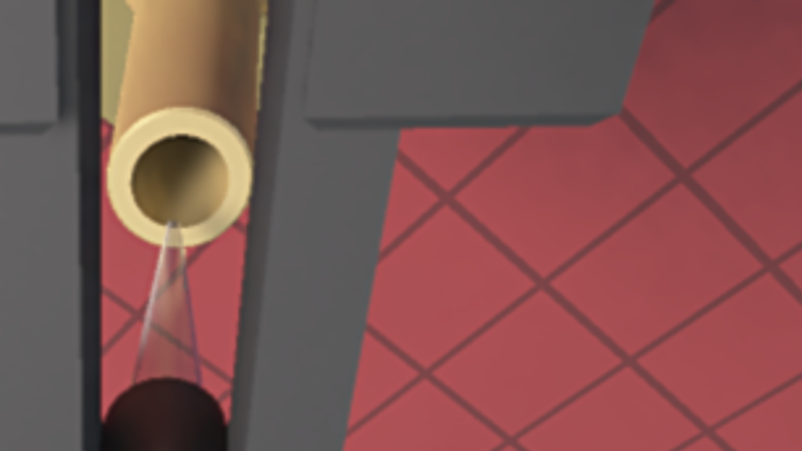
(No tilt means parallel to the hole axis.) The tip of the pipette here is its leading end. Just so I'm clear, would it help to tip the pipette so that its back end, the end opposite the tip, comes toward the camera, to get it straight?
No

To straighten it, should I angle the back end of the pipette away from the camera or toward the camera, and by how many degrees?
Away from the camera, 9 degrees

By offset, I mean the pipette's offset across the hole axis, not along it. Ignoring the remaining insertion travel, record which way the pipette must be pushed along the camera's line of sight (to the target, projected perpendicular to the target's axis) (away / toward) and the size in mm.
Toward, 3.3 mm

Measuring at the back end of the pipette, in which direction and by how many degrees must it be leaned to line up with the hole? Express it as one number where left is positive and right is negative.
+2°

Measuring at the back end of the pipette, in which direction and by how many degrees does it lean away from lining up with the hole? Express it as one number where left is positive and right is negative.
-2°
